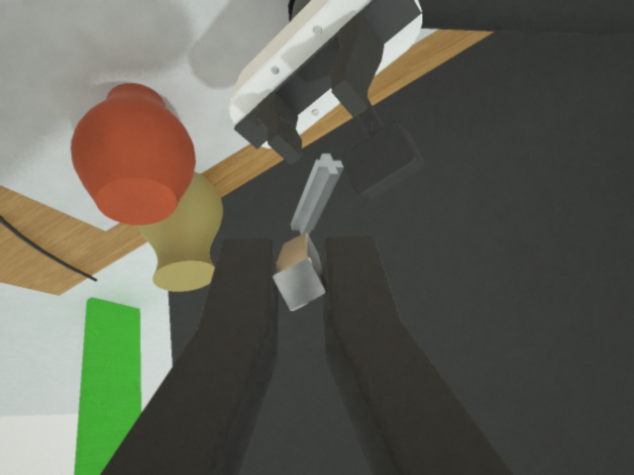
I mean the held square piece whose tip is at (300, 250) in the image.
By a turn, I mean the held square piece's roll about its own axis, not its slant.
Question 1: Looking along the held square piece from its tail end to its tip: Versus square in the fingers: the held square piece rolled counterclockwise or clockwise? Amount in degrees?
counterclockwise, 26°
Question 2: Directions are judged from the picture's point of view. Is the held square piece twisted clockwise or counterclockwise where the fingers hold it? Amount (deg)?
counterclockwise, 26°
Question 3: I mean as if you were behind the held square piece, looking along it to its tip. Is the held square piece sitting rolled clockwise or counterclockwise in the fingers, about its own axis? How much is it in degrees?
counterclockwise, 26°
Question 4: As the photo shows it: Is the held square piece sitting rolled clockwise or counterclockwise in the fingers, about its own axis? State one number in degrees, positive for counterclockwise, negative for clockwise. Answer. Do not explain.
26
